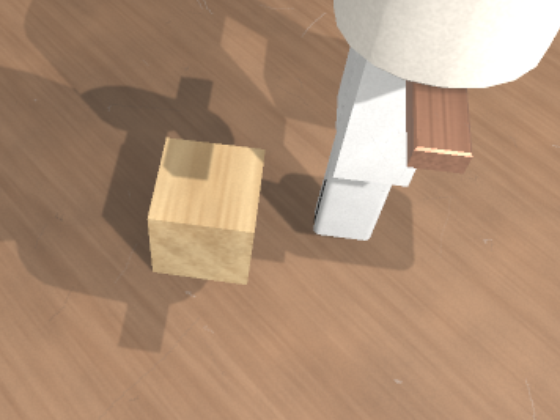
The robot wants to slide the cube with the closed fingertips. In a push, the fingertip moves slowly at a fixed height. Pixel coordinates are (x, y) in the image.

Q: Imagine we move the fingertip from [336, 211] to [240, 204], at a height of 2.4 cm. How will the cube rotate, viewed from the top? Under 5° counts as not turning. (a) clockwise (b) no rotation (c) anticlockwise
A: b
